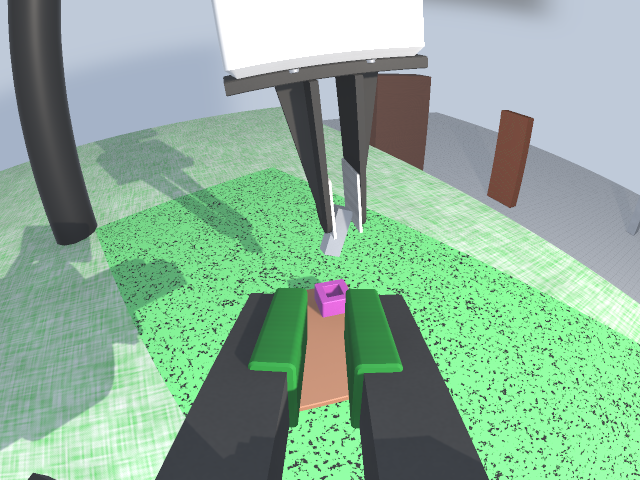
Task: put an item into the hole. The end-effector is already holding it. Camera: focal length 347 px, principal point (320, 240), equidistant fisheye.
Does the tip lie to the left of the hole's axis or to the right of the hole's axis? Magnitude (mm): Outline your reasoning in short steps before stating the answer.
Tip at (329, 252), hole at (333, 290)
Gap along the axis ≈ 28.6 mm
Pushed straight in, it lands at (329, 290)
Its miss has a component of 3.8 px left
Scale that way ≈ 1.6 px/mm
Offset = 3.8 / 1.6 = 2.4 mm
=> Left, 2.4 mm

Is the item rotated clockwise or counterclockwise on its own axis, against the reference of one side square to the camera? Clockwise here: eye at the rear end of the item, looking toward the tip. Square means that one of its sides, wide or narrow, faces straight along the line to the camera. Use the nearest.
Counterclockwise

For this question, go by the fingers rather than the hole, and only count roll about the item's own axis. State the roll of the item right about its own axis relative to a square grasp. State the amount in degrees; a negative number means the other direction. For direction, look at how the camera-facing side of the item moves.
3

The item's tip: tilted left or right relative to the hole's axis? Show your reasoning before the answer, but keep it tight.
Tip at (329, 252)
20 mm back along its center line: (339, 220)
If it were straight, that would be at (329, 222)
The difference has a component of 10.0 px right
At about 1.81 px/mm, that's 10.0 / 1.81 = 5.5 mm
Its rear end leans asin(5.5 / 20) = 16° that way, so its tip points left
=> Left

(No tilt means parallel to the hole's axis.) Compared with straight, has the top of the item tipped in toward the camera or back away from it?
It has tipped 15 degrees back away from the camera.

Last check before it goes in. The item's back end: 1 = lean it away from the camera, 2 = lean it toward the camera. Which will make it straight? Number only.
2
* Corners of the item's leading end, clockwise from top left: (319, 248), (334, 250), (339, 256), (324, 254)
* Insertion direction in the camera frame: [0.01, 0.85, 0.53]
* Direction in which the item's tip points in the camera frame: [-0.27, 0.92, 0.29]
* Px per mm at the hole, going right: 1.6
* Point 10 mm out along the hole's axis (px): (333, 277)
